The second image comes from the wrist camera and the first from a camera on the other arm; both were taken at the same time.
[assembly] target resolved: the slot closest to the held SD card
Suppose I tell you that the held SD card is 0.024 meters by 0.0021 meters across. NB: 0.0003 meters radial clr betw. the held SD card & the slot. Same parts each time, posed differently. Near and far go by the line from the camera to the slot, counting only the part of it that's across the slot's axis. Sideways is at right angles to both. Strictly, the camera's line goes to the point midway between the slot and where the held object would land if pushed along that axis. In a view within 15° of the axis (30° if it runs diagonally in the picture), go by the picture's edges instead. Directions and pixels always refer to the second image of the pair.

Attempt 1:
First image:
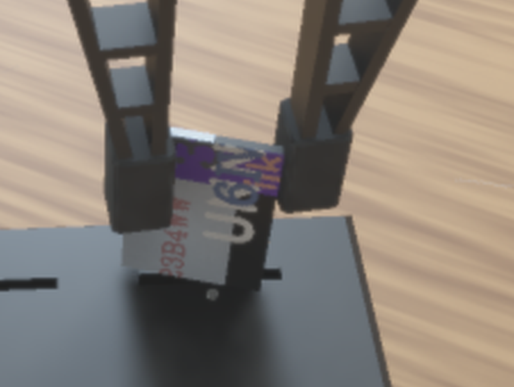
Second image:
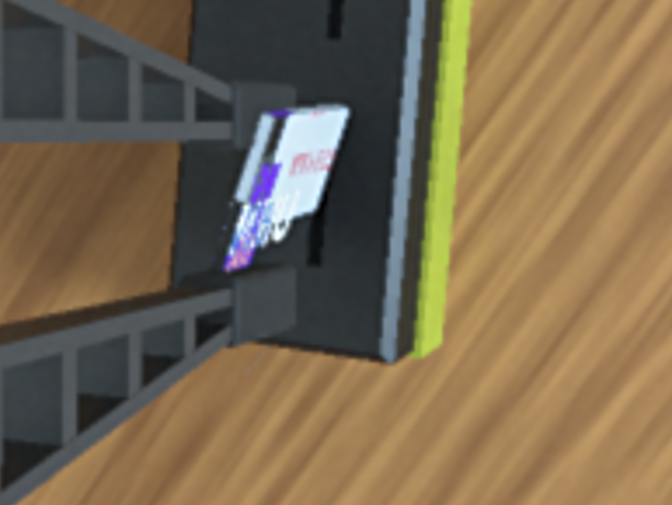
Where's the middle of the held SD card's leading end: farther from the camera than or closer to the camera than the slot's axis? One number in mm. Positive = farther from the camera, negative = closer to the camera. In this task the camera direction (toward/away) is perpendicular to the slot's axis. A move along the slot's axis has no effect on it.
-0.8

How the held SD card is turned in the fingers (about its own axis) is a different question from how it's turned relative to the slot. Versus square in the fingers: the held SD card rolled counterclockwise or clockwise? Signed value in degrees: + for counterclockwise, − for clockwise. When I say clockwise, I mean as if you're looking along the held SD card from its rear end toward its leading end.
-21

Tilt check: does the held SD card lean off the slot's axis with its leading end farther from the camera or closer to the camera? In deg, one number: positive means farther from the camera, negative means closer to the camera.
-1
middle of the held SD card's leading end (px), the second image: (320, 174)
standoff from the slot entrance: 0.6 mm

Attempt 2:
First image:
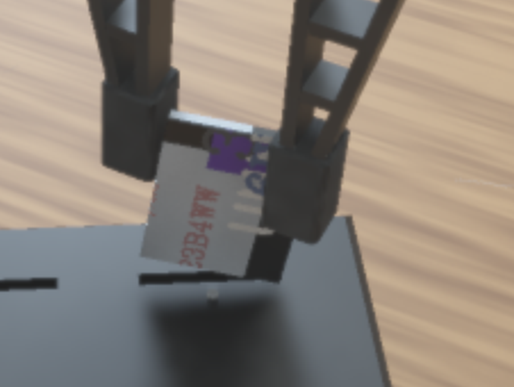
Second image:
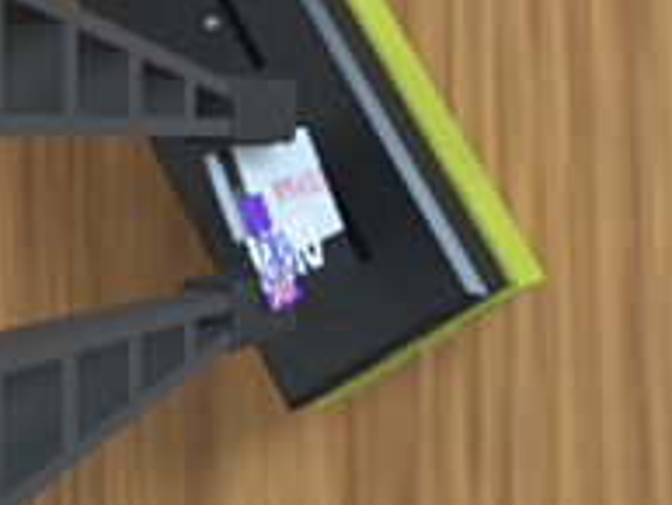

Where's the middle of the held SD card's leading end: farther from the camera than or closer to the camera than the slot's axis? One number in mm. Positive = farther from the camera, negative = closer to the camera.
0.1

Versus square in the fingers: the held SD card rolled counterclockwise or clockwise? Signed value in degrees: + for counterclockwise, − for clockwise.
20

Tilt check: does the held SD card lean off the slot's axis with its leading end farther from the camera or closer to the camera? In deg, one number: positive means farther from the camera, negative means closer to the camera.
3
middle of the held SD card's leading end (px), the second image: (325, 197)
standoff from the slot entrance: 2.6 mm

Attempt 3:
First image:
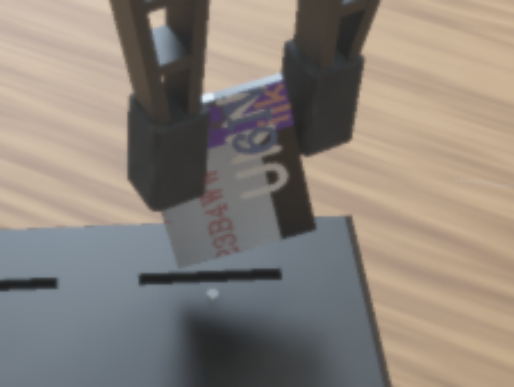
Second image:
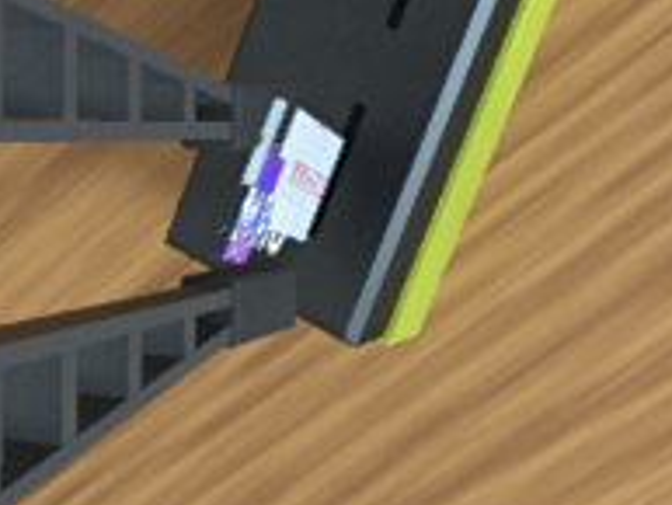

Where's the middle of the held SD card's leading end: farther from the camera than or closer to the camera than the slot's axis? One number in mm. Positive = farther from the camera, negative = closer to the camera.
2.1

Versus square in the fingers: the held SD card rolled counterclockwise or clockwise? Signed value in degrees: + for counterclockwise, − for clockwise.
-20

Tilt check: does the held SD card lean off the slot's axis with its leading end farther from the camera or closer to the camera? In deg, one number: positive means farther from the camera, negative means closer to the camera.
12
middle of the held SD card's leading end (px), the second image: (311, 205)
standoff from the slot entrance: 6.2 mm

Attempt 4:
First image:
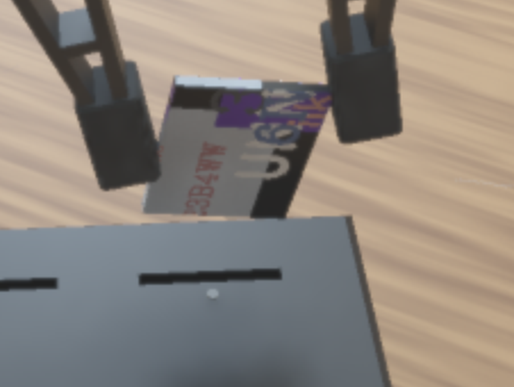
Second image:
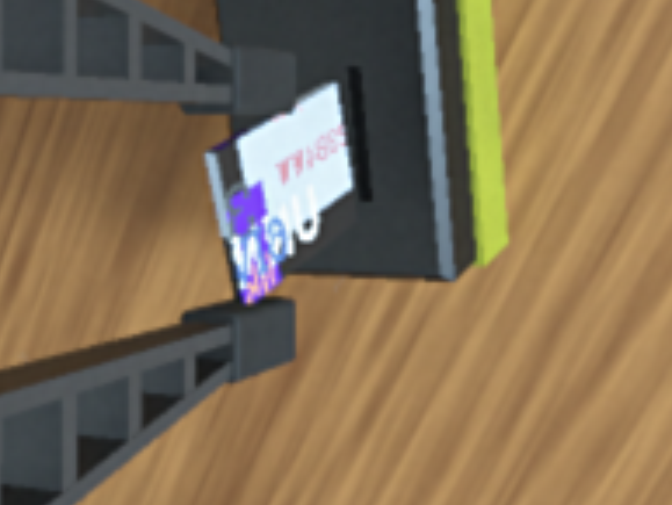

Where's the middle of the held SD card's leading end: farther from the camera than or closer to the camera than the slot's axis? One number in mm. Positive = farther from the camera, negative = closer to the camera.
-2.3

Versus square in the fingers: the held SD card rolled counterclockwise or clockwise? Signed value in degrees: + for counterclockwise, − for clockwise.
-2

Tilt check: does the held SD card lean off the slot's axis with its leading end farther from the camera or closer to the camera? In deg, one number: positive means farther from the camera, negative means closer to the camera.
-10
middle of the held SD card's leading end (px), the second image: (341, 152)
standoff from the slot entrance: 13.2 mm
